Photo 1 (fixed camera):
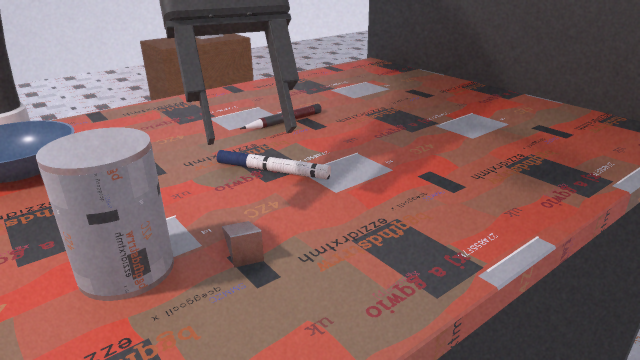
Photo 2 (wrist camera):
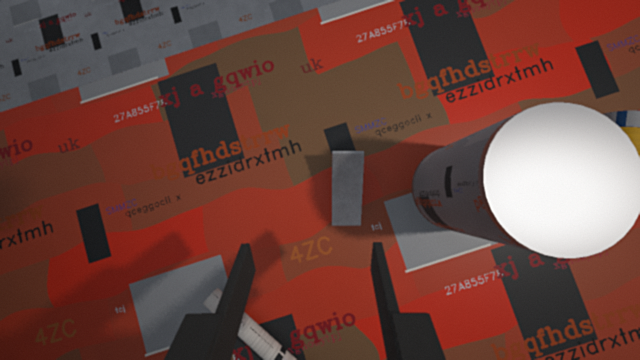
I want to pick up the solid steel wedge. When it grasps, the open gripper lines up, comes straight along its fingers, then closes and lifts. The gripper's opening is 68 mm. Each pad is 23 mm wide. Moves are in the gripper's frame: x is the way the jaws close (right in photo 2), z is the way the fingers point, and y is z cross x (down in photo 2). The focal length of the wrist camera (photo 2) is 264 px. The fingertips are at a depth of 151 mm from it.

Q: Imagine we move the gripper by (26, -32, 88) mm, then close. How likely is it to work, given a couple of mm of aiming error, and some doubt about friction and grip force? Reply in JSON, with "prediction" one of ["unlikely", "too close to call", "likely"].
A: {"prediction": "likely"}

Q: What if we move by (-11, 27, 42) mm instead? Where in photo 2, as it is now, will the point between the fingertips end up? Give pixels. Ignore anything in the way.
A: (301, 240)

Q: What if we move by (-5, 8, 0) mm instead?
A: (304, 266)
